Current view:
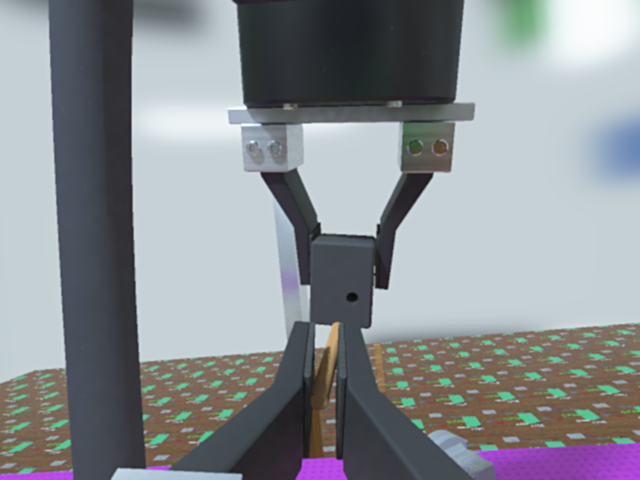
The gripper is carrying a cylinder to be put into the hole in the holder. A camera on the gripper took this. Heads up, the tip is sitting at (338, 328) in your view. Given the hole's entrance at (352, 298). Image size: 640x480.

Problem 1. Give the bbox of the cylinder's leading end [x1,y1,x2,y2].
[331, 322, 344, 334]
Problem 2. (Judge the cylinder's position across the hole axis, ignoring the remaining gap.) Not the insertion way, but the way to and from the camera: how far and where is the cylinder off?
2.6 mm too far from the camera
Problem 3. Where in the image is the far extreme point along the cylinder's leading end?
(336, 334)
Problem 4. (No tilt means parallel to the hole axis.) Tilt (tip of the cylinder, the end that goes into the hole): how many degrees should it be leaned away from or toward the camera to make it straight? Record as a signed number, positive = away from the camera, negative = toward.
2°
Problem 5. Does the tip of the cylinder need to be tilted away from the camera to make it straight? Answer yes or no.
yes
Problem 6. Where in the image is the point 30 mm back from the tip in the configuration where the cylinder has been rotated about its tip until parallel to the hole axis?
(323, 378)
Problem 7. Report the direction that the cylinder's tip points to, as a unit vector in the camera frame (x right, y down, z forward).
[0.16, -0.18, 0.97]
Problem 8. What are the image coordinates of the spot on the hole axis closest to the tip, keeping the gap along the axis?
(346, 322)
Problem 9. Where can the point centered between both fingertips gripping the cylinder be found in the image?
(325, 358)
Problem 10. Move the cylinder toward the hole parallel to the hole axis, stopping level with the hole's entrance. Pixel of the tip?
(345, 303)
